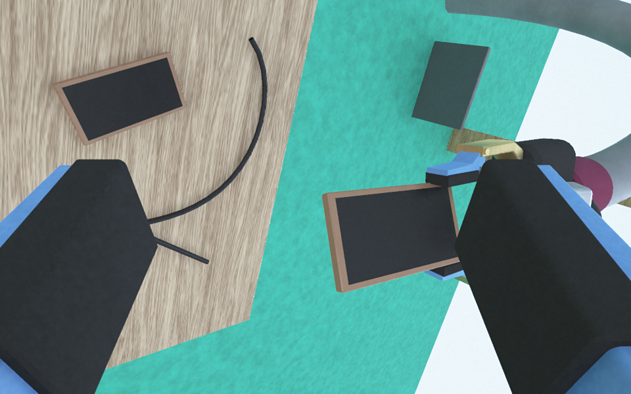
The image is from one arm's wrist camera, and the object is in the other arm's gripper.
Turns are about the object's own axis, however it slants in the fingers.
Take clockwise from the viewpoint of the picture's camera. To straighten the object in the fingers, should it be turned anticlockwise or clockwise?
Clockwise
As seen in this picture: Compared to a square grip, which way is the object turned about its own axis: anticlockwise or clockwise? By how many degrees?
Anticlockwise, 19°
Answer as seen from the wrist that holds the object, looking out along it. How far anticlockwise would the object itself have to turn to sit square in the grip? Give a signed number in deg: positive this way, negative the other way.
19
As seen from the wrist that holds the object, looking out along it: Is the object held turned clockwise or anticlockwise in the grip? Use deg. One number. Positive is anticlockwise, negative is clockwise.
-19
